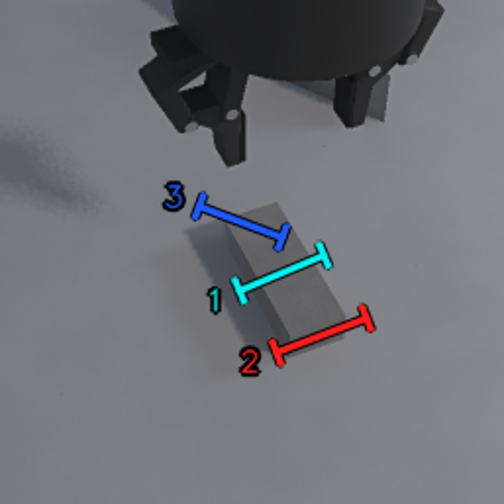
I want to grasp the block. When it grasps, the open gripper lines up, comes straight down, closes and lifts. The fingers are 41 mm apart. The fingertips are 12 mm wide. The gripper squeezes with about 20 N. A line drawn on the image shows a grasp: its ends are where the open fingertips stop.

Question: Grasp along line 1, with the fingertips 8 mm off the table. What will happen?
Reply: It's held firmly, and lifts cleanly.
